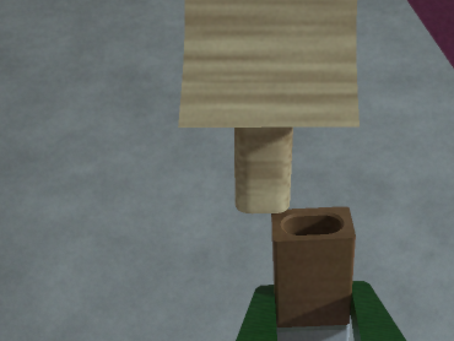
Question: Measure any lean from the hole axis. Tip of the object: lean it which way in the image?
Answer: Right
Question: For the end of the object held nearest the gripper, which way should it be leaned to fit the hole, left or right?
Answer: left
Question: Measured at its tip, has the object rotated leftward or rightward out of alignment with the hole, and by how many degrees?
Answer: Leftward, 3°
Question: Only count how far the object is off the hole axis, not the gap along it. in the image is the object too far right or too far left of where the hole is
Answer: too far left
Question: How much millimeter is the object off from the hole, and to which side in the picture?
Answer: 10 mm to the left
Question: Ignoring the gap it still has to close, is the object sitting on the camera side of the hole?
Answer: No
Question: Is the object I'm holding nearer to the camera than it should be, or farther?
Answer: It's farther than it should be.
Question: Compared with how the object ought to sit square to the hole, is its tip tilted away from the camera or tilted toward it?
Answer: Toward it
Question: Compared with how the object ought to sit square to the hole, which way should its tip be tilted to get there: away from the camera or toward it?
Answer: Away from the camera
